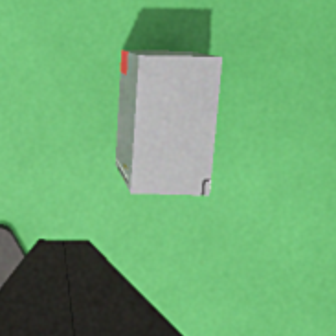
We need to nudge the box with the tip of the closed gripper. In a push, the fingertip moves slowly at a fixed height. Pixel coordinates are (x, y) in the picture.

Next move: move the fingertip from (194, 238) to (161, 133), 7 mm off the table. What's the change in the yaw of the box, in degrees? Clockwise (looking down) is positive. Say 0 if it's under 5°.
0
